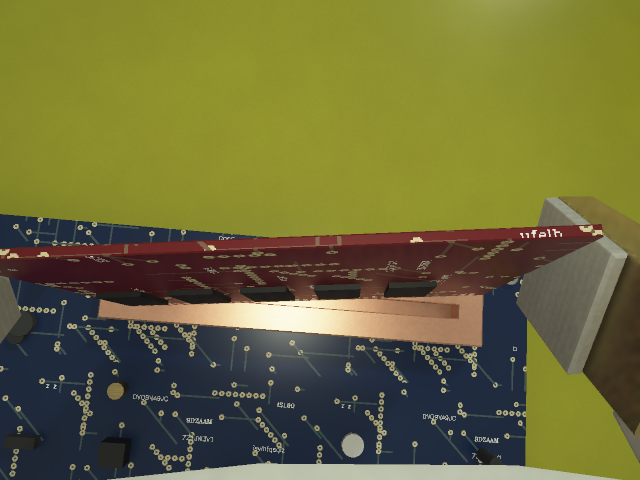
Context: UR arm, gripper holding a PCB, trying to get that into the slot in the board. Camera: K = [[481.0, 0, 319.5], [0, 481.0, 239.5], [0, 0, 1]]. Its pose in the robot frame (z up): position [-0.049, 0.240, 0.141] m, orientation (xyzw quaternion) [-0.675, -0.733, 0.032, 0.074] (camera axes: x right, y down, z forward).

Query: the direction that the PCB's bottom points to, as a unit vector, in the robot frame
[0.08, 0.14, -0.99]

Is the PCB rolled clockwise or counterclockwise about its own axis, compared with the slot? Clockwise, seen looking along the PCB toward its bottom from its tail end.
Counterclockwise

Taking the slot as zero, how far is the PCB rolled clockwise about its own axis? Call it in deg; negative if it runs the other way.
-5.9

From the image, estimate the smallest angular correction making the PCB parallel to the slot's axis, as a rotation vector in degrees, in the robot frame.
[-8, 5, 0]

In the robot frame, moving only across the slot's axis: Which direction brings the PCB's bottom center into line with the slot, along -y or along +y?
-y

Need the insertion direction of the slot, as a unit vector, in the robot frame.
[0.00, 0.00, -1.00]

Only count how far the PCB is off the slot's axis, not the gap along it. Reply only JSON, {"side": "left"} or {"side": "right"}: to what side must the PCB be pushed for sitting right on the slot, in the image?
{"side": "left"}

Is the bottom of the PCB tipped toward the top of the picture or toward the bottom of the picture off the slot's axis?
Down

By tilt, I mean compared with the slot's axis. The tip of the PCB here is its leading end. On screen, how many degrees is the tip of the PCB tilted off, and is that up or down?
5.3°, down

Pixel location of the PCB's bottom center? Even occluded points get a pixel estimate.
[304, 297]

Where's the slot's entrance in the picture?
[296, 298]

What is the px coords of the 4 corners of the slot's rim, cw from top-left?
[130, 278], [458, 304], [457, 318], [128, 292]

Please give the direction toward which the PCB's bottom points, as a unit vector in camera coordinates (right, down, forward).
[0.06, 0.24, 0.97]

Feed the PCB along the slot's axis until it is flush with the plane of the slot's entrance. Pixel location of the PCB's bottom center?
[302, 298]

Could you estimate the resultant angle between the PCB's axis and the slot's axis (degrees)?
9.1°
